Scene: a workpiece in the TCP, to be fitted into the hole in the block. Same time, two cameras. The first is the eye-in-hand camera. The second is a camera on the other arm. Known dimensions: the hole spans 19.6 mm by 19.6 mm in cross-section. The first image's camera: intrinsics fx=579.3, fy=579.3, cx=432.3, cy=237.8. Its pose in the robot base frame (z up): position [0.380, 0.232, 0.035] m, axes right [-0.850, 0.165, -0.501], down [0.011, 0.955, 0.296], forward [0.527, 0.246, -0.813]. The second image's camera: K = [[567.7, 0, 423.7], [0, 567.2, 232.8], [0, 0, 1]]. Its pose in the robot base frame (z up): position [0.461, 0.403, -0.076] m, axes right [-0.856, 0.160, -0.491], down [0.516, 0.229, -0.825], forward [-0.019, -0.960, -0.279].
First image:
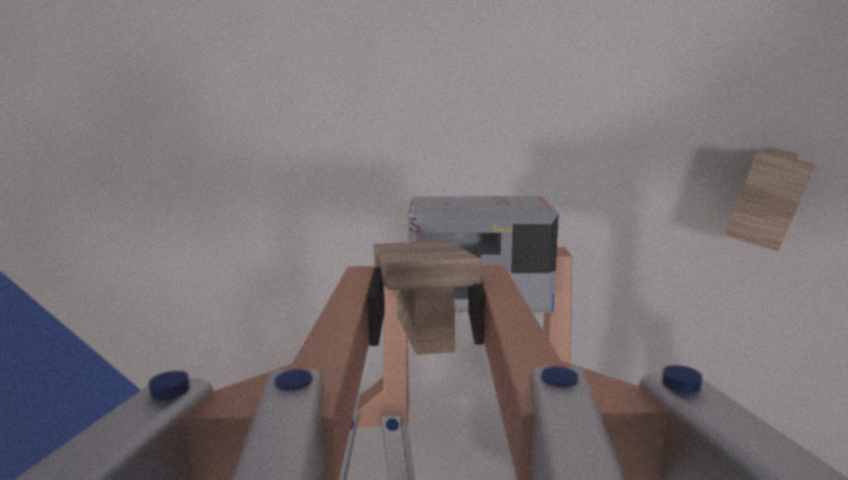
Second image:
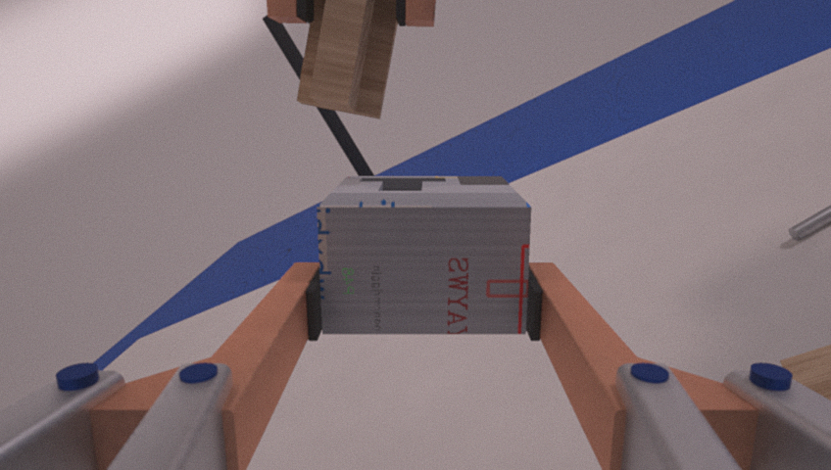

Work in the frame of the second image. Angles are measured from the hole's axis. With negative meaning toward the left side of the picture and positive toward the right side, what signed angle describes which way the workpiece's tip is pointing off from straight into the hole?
-11.7°
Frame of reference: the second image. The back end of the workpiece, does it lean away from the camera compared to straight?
Yes
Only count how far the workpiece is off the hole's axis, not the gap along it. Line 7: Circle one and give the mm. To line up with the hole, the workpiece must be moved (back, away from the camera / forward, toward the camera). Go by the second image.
Forward, toward the camera, 3.3 mm
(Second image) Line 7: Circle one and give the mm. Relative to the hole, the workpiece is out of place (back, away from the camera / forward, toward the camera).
Back, away from the camera, 3.3 mm
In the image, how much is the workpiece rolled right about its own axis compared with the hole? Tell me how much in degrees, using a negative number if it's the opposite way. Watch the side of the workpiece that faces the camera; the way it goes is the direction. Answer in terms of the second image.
0.0
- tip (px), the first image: (411, 278)
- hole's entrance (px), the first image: (465, 266)
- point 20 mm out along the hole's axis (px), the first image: (469, 290)
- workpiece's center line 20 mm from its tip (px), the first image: (424, 294)
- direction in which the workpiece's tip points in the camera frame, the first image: [-0.18, -0.10, 0.98]
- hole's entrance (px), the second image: (401, 183)
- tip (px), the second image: (335, 106)
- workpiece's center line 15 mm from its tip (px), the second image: (347, 36)
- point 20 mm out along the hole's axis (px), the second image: (401, 89)
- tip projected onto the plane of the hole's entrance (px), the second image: (337, 182)
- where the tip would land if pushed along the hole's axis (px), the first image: (414, 259)
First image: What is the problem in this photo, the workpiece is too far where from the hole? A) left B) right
A
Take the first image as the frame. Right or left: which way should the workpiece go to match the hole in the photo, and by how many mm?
Right, 14.3 mm
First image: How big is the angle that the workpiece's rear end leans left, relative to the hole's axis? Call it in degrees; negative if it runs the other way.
-10.9
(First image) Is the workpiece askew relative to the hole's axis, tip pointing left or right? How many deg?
10.9 deg left
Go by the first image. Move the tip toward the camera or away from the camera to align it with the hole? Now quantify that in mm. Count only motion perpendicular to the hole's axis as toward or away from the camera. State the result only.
1.9 mm away
